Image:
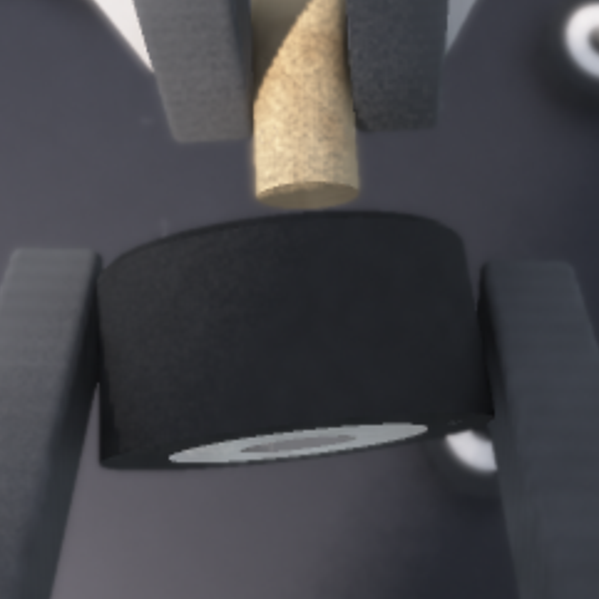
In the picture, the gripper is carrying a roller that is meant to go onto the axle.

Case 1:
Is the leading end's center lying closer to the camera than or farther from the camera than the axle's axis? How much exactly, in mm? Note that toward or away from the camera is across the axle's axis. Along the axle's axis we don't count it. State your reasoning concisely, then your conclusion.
Leading end at (280, 257), axle at (307, 195)
Gap along the axis ≈ 4.3 mm
Pushed straight on, it lands at (278, 204)
Its miss has a component of 7.7 px farther from the camera
Scale that way ≈ 2.99 px/mm
Offset = 7.7 / 2.99 = 2.6 mm
Answer: Farther, 2.6 mm
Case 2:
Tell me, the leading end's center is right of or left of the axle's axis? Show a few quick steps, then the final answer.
Leading end at (280, 257), axle at (307, 195)
Gap along the axis ≈ 4.3 mm
Pushed straight on, it lands at (278, 204)
Its miss has a component of 29.5 px left
Scale that way ≈ 11.62 px/mm
Offset = 29.5 / 11.62 = 2.5 mm
Answer: Left
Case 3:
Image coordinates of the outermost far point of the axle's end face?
(308, 208)
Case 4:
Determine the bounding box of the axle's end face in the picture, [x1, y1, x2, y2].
[256, 181, 359, 209]
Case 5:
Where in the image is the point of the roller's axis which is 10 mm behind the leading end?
(293, 390)
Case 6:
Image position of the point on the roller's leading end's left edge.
(98, 277)
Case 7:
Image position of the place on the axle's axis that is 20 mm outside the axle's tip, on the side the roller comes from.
(322, 471)
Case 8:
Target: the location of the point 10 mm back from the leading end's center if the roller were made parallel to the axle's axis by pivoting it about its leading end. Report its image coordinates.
(285, 391)
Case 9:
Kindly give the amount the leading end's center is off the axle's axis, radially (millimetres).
3.6 mm
